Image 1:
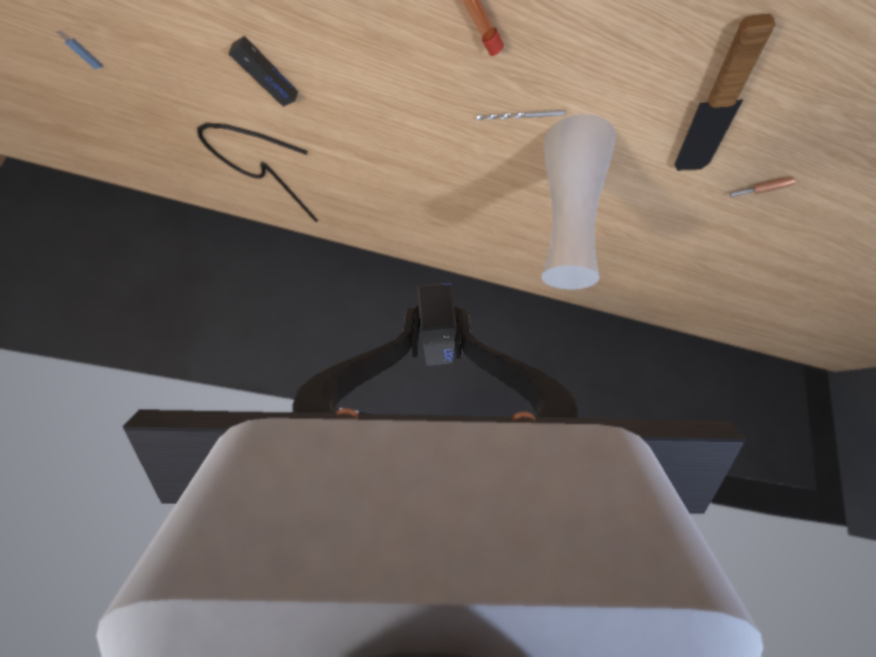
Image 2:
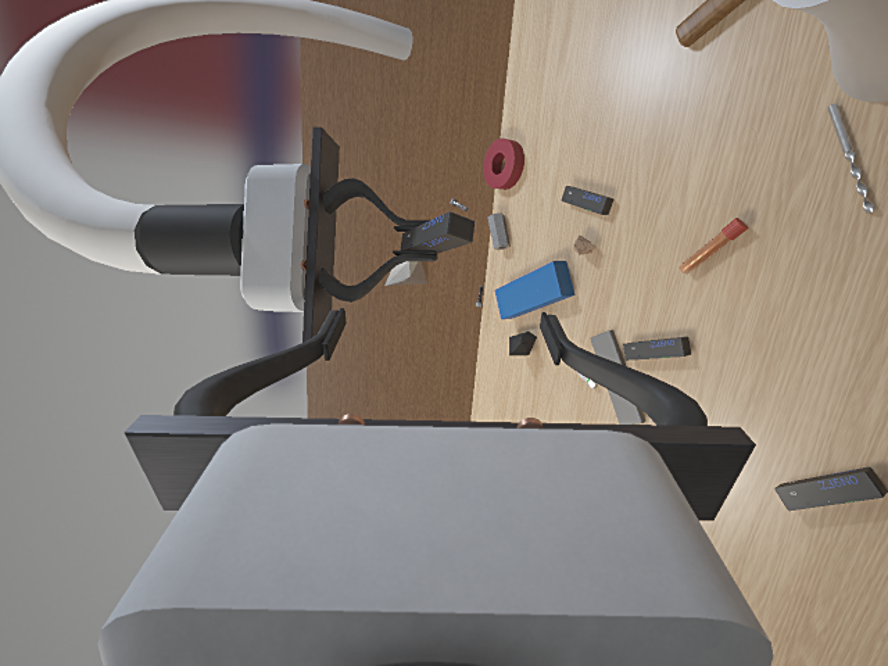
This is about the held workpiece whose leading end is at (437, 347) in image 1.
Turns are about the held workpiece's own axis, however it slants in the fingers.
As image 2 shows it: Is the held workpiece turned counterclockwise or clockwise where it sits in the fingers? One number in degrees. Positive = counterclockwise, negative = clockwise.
-7

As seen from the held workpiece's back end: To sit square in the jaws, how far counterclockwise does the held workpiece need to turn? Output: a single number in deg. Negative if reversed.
-7

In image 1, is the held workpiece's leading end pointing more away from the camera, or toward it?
away

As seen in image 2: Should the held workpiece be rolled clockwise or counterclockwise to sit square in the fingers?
counterclockwise

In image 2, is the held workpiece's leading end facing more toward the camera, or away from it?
toward
